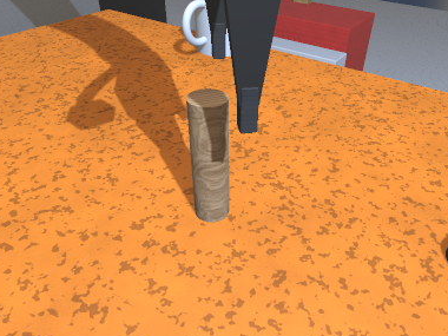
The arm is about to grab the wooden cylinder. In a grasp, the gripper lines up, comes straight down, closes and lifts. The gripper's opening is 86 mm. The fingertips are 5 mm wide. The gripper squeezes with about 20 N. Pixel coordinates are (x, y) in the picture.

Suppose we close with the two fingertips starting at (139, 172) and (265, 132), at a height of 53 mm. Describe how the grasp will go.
It's held firmly, and lifts cleanly.
